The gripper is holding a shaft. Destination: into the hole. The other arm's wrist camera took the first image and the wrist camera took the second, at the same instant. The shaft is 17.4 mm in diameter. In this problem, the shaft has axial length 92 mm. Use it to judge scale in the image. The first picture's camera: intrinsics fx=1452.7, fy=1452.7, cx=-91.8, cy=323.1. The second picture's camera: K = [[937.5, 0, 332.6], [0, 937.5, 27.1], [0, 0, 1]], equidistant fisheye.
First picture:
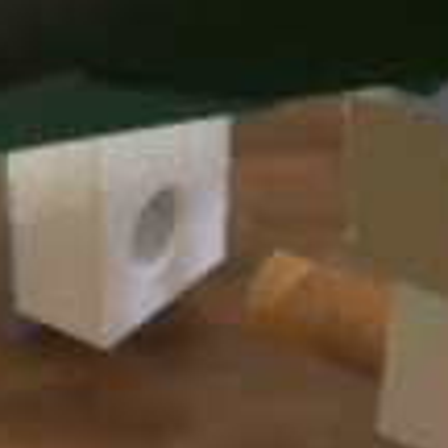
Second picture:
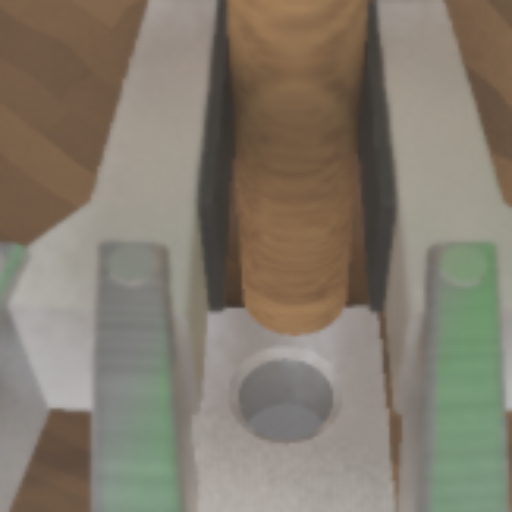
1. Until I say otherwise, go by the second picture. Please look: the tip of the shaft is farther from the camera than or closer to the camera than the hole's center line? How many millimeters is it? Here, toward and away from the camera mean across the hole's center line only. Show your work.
The second picture: leading end at (294, 292), hole at (285, 393)
The first picture: leading end at (268, 291), hole at (159, 231)
Let g be the gap along the axis, d the offset away from the second picture's camera, and s the offset to the right in the second picture
s ≈ 1.7 mm
In the second picture it looks 17.0 mm out along the axis: 0.5 g + 0.86 d - 0.01 s = 17.0
In the first picture it looks 24.8 mm out along the axis: 0.87 g + 0.29 d - 0.39 s = 24.8
Solving: g = 28.1 mm, d = 3.4 mm
=> 3.4 mm farther

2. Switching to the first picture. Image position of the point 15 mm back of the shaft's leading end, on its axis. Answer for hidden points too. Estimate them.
(334, 316)

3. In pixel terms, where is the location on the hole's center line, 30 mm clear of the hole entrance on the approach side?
(282, 277)

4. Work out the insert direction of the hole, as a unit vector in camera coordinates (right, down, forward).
[-0.72, -0.34, 0.60]

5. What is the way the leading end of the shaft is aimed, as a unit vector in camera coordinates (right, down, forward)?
[-0.72, -0.34, 0.60]

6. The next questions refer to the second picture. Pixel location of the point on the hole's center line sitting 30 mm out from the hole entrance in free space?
(284, 302)

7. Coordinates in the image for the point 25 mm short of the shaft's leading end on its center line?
(295, 192)

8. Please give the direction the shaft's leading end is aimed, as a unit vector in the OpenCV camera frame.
[-0.03, 0.79, 0.61]

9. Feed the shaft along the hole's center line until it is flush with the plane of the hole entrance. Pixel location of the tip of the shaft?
(294, 378)

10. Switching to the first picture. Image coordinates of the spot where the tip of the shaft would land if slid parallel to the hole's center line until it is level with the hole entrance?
(154, 248)

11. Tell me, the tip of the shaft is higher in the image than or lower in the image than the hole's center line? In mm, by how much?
3.7 mm lower

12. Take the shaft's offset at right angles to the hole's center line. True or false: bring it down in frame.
False

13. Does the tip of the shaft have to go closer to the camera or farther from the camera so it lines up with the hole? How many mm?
0.6 mm closer

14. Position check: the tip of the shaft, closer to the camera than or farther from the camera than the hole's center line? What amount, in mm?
0.6 mm farther
